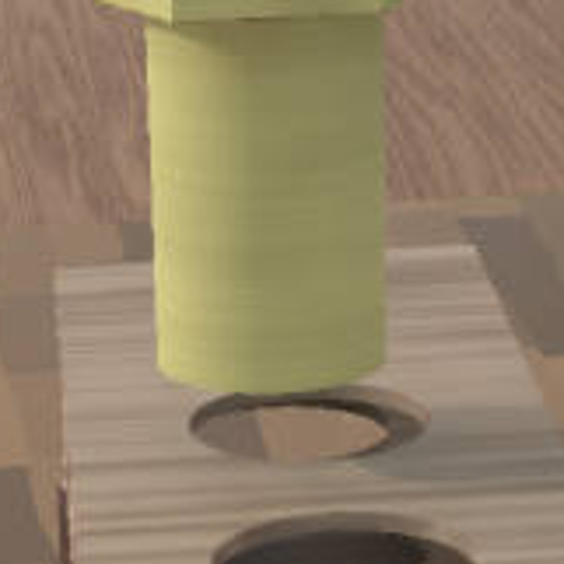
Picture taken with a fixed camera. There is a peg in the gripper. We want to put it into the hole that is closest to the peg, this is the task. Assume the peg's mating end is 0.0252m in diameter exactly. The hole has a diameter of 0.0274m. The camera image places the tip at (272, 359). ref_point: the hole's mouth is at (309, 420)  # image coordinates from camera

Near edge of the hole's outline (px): (310, 461)
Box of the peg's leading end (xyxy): [158, 327, 386, 393]
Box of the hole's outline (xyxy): [188, 381, 430, 461]
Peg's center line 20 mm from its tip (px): (268, 180)
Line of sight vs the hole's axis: 71°
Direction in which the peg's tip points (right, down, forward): [0.03, 0.91, 0.41]
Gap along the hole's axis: 10 mm
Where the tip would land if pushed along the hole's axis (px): (274, 444)
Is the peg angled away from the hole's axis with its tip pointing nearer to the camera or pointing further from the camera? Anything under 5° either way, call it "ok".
ok
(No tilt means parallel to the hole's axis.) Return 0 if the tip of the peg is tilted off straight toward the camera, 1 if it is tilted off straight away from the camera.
0
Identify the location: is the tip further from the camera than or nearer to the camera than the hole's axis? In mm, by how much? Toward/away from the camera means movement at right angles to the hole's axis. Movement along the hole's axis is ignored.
8 mm nearer
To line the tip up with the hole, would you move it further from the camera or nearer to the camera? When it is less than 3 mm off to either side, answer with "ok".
Further
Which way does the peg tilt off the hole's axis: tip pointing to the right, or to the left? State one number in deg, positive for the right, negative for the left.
0
